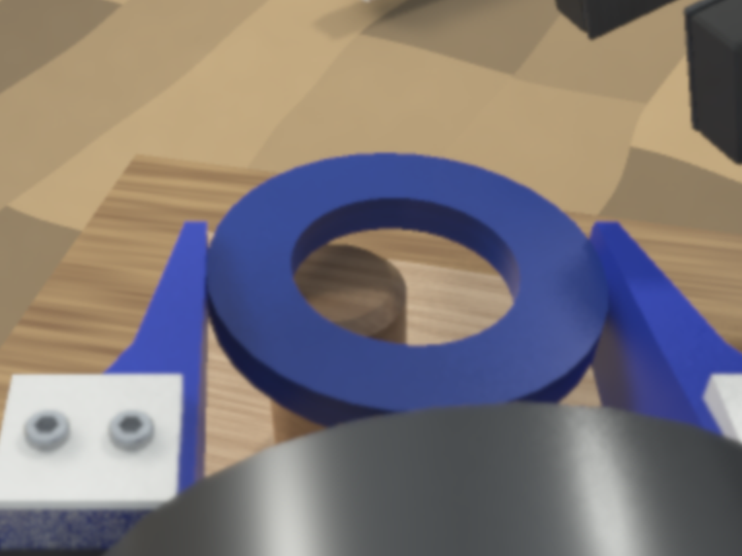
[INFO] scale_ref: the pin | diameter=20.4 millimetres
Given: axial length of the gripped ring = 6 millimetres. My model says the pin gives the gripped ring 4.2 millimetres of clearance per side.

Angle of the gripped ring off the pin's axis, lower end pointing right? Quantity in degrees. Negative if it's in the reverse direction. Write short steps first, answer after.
Lower end at (400, 298)
10 mm back along its center line: (407, 238)
If it were straight, that would be at (400, 238)
The difference has a component of 7.0 px right
At about 8.13 px/mm, that's 7.0 / 8.13 = 0.9 mm
Its top leans asin(0.9 / 10) = 5° that way, so its lower end points left
Answer: -5

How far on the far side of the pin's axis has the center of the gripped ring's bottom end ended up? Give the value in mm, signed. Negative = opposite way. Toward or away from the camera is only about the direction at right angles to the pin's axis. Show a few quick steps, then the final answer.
Lower end at (400, 298), pin at (332, 281)
Gap along the axis ≈ 3.8 mm
Pushed straight on, it lands at (400, 320)
Its miss has a component of 40.6 px closer to the camera
Scale that way ≈ 4.96 px/mm
Offset = 40.6 / 4.96 = 8.2 mm
Answer: -8.2

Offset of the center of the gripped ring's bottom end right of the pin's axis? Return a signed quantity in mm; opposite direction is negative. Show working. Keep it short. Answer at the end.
Lower end at (400, 298), pin at (332, 281)
Gap along the axis ≈ 3.8 mm
Pushed straight on, it lands at (400, 320)
Its miss has a component of 67.4 px right
Scale that way ≈ 7.47 px/mm
Offset = 67.4 / 7.47 = 9.0 mm
Answer: +9.0
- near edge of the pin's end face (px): (331, 321)
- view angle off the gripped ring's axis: 49°
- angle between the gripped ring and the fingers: 90°
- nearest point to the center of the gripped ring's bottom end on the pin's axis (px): (331, 259)
